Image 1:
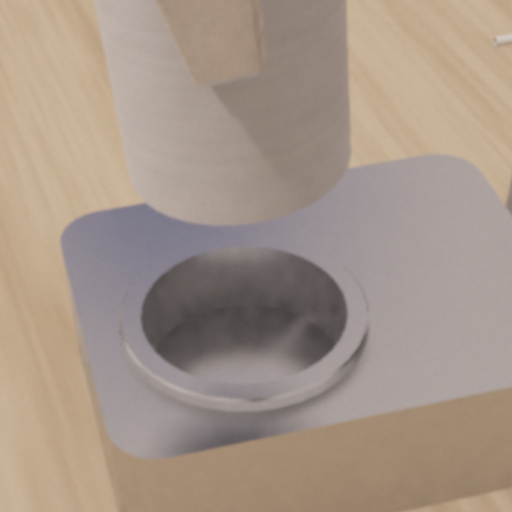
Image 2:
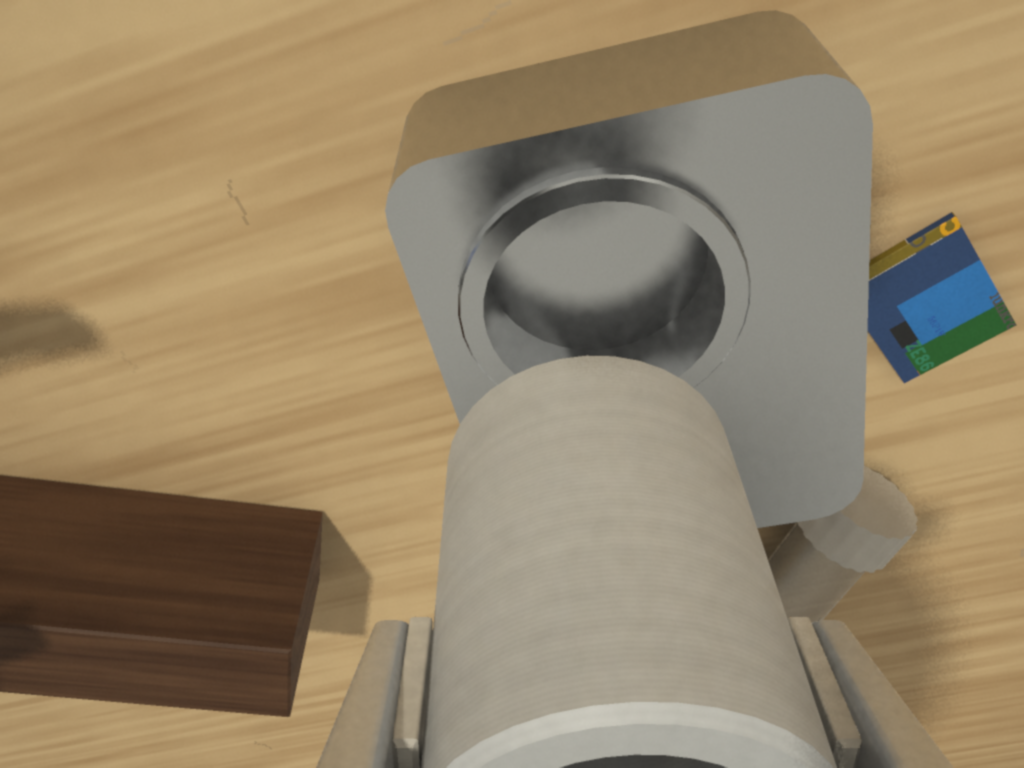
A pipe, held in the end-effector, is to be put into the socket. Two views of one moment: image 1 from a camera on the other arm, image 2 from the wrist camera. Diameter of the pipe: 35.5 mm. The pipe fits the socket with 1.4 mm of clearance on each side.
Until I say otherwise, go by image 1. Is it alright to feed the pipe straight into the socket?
No. Tilt the pipe's tail end 4° right, pivoting on its leading end. Move the pipe 5 mm away from the camera. Then slide it straight in.
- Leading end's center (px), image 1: (239, 157)
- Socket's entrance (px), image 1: (244, 311)
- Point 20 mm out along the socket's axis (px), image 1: (241, 223)
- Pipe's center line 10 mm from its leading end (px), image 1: (232, 100)
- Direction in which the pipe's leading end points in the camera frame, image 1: [0.09, 0.67, 0.74]
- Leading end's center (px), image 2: (587, 473)
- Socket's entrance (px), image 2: (603, 310)
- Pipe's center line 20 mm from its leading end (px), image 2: (601, 594)
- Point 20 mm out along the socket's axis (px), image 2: (615, 390)
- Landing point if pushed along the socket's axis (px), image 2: (572, 310)
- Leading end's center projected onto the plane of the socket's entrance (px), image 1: (244, 329)
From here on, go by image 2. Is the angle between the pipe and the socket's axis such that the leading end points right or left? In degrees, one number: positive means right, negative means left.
-1
